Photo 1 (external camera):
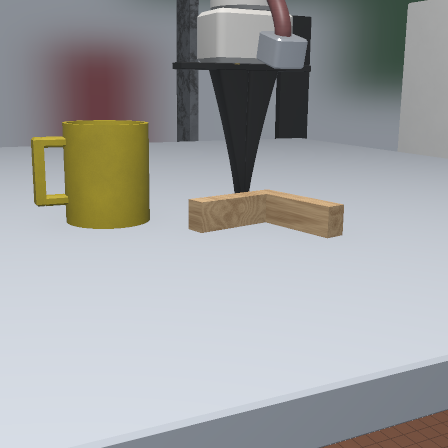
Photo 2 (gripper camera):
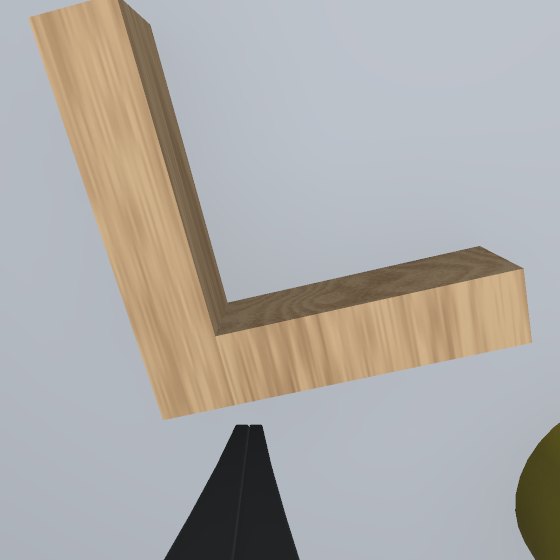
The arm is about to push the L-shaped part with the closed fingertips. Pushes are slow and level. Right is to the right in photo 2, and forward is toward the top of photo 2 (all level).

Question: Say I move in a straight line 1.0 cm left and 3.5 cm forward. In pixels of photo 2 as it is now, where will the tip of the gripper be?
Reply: (211, 329)

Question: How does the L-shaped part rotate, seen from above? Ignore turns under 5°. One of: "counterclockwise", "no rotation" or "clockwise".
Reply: clockwise

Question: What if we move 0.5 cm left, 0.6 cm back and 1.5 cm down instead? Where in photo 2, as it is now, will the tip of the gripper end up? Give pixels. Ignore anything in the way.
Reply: (236, 432)
